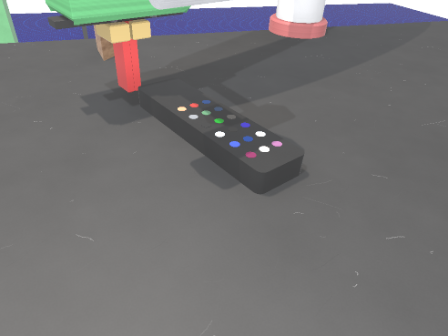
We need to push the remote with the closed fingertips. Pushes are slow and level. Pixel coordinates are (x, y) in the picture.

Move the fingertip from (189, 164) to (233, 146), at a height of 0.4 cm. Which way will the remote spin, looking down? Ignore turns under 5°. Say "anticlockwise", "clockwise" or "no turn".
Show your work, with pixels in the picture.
In the picture, it goes mostly right.
The center of mass is at (209, 124). Projected to the push's height, it's at (209, 129).
The push's line passes below the center of mass.
Pushing right, below the center of mass, turns it counterclockwise.
Answer: anticlockwise
